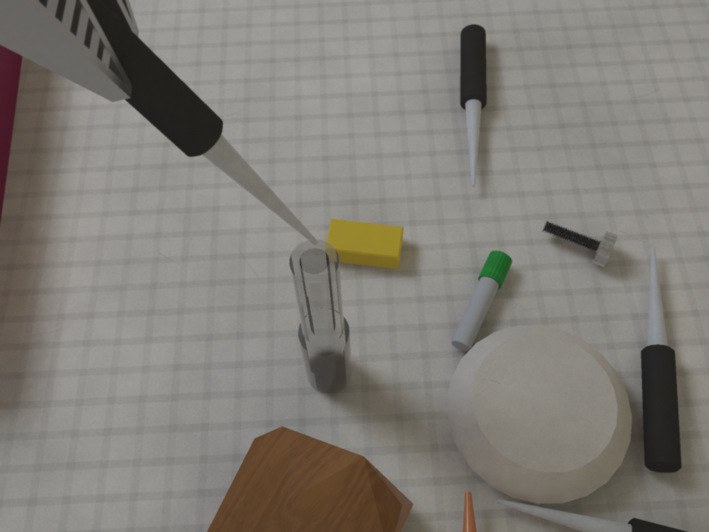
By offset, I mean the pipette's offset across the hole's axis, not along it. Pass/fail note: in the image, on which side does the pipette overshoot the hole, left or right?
Right
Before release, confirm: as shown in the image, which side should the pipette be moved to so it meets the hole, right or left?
Left
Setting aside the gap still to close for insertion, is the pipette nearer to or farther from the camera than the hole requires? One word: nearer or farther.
farther
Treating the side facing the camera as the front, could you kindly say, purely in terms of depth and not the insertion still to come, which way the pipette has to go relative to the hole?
Toward the front
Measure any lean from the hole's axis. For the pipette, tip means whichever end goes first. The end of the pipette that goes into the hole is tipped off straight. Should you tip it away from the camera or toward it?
away
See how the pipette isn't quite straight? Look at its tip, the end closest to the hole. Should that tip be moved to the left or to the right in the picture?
Left
